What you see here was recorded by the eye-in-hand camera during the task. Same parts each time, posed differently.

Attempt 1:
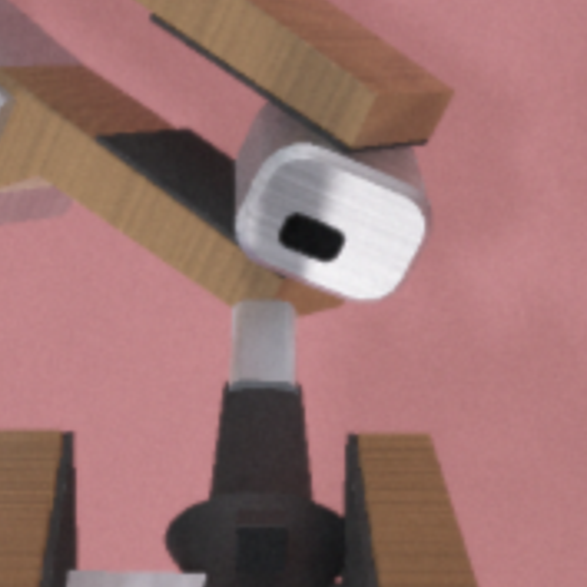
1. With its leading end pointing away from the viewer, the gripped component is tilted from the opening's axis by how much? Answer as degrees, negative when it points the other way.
-1.3

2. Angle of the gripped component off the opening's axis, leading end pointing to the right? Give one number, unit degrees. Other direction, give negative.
1.9

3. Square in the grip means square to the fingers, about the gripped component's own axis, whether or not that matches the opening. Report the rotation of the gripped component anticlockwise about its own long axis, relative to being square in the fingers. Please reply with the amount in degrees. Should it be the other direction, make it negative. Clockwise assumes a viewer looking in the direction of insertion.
0.0

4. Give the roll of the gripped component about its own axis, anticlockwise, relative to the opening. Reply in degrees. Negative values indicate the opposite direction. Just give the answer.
23.4

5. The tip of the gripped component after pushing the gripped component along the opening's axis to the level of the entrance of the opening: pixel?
(263, 314)

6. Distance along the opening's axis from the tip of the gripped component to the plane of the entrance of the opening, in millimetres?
1 mm

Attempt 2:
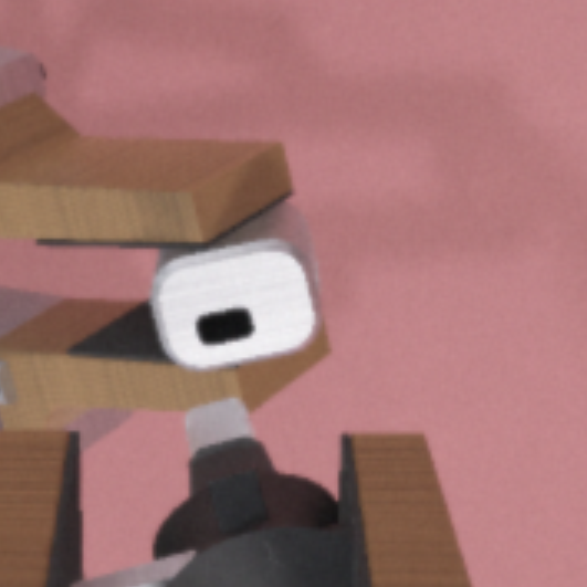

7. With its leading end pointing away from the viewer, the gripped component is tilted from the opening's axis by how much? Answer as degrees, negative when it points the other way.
10.6

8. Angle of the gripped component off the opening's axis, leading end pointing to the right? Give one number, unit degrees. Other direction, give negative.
-4.5

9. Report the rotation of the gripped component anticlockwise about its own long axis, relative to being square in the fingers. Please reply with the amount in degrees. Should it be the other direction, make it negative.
15.1

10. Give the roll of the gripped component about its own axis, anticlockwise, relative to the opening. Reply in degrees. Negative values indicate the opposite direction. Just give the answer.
1.0

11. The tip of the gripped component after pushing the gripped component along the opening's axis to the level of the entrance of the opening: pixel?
(220, 351)

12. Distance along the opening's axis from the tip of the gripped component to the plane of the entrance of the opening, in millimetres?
24 mm

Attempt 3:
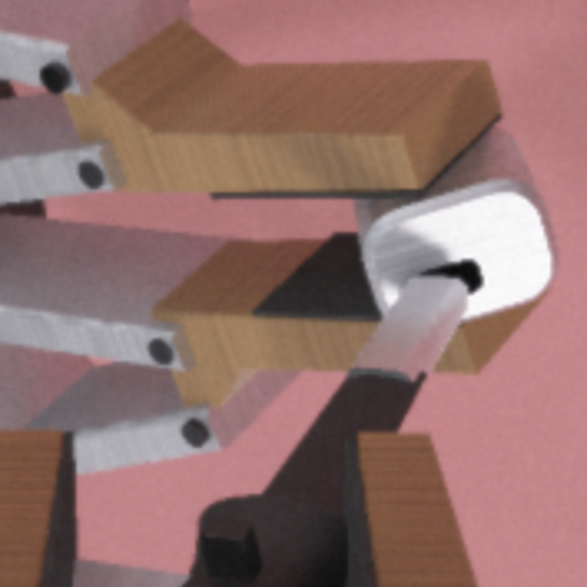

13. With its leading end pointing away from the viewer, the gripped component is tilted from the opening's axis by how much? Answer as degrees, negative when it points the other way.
-1.0

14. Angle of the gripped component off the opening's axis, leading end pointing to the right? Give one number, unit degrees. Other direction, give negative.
26.5

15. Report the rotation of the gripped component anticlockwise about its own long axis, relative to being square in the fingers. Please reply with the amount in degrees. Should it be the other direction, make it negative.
13.4

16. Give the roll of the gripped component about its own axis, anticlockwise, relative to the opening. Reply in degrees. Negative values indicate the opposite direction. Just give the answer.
-7.9

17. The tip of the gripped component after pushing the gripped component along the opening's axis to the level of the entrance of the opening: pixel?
(436, 284)

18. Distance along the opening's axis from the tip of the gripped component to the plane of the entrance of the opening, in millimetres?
3 mm
